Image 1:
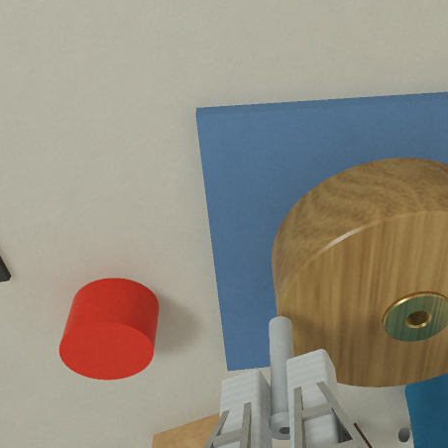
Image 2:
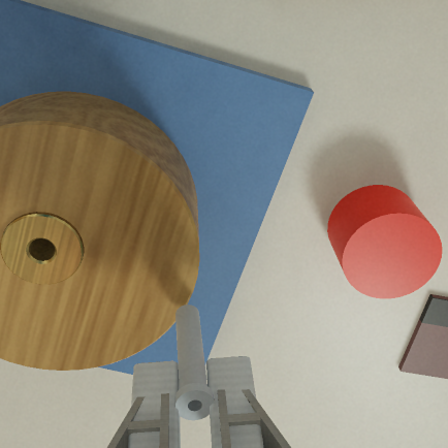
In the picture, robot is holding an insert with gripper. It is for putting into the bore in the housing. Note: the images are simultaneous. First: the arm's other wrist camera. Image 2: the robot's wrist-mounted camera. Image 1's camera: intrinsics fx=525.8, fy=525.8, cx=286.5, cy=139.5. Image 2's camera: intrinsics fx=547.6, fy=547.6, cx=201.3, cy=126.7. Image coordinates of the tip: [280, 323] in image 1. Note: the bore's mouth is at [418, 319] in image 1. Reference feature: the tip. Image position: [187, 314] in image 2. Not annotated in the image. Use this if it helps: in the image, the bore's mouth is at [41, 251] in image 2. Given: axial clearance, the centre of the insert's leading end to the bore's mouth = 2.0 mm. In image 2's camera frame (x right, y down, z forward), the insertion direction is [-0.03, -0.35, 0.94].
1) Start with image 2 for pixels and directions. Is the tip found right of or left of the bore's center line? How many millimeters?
Right, 39.8 mm
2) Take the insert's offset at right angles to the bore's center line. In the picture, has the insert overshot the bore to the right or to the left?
It has overshot to the right.
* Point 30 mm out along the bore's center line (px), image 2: [4, 334]
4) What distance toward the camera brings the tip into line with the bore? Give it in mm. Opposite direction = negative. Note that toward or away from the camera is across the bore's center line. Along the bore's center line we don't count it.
10.3
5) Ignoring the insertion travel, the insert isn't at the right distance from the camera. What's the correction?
Bring it closer to the camera.
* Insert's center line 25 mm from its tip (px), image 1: [284, 413]
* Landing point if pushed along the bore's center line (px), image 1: [279, 317]
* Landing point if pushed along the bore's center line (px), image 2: [187, 309]
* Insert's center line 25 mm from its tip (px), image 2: [193, 390]
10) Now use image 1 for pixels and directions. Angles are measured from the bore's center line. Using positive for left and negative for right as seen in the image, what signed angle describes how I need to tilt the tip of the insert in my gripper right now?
3°
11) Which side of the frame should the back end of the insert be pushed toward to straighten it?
Right
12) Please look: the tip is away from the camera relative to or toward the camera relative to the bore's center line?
Toward
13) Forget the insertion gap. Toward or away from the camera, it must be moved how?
Away from the camera
